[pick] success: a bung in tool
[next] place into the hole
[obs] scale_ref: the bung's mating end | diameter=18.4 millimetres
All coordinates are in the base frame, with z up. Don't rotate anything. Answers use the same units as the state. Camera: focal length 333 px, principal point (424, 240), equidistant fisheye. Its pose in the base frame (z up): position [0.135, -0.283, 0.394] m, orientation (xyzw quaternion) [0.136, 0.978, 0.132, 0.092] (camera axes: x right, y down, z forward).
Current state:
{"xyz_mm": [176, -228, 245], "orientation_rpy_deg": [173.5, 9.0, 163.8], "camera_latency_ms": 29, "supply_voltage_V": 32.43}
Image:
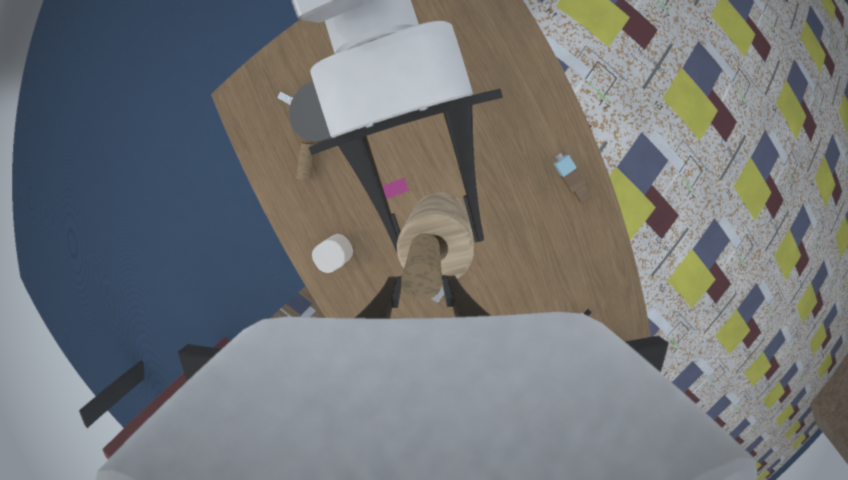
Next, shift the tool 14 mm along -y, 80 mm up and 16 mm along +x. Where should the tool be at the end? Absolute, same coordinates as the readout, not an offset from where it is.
[192, -242, 325]
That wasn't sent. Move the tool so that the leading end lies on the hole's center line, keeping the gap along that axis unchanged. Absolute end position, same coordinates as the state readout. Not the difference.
[173, -222, 245]
